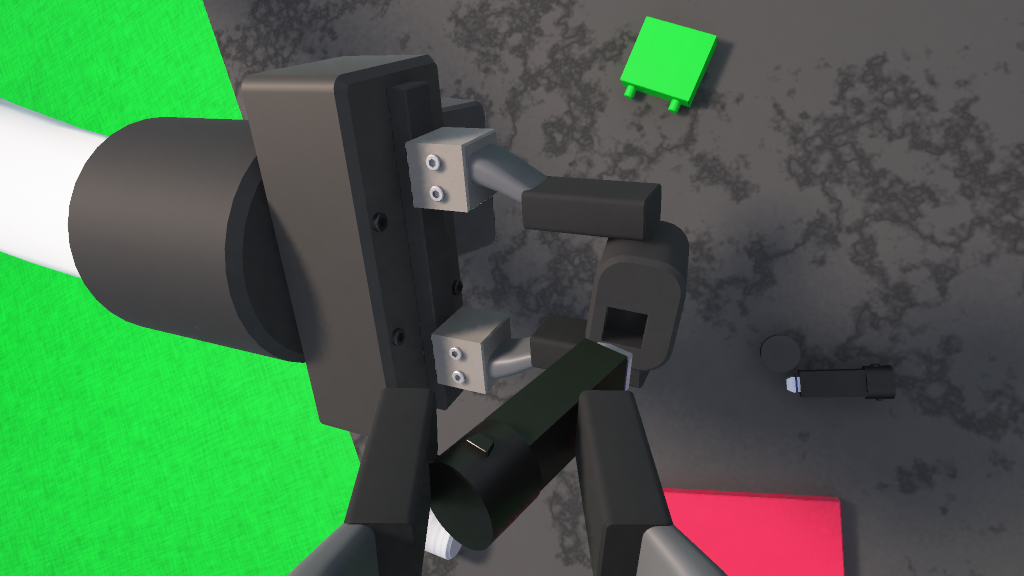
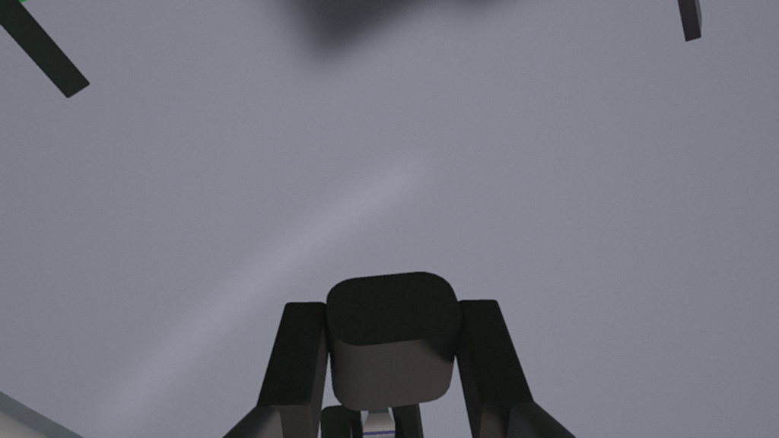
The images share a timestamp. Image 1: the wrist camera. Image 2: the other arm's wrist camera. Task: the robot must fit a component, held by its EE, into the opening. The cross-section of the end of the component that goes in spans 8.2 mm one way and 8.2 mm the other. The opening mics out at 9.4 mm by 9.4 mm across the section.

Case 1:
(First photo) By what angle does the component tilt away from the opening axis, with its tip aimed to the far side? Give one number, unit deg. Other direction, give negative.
-5

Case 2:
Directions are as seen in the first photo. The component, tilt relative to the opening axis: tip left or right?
Right

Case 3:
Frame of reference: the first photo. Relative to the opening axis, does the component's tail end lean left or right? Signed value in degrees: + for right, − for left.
-24

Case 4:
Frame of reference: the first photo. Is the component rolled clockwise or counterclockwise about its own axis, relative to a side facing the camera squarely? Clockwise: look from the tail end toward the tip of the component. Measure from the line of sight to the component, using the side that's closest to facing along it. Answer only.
Counterclockwise

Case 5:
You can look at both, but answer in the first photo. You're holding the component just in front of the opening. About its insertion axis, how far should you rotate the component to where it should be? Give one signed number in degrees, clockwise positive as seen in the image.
+3°

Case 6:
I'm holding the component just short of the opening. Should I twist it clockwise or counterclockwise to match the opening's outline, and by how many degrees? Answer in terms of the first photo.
Clockwise, 3 degrees.
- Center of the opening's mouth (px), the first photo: (624,328)
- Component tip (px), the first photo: (620,359)
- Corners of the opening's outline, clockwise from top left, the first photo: (607,307), (648,315), (641,349), (601,340)
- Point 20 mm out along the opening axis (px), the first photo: (613,378)
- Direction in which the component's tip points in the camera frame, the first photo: [0.63, -0.39, 0.67]
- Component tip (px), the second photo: (377,407)
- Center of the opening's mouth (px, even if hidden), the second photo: (378,379)
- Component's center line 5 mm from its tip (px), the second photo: (377,423)
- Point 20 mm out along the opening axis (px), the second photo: (377,424)
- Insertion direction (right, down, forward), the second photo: [0.03, -0.81, -0.59]
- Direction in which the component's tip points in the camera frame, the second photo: [0.02, -0.98, -0.21]
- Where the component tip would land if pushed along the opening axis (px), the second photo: (378,377)
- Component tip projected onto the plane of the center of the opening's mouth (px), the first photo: (626,328)
